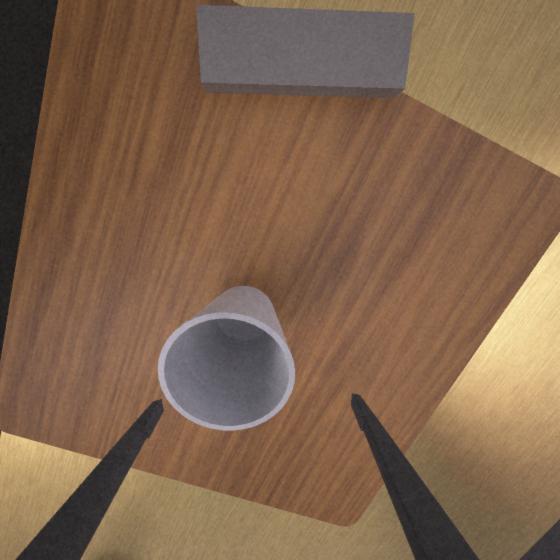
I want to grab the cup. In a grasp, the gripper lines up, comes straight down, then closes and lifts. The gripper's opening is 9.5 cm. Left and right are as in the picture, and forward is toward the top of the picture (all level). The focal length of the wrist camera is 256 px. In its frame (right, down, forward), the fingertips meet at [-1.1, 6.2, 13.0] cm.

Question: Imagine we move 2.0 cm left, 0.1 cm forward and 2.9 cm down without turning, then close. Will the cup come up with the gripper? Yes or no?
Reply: Yes
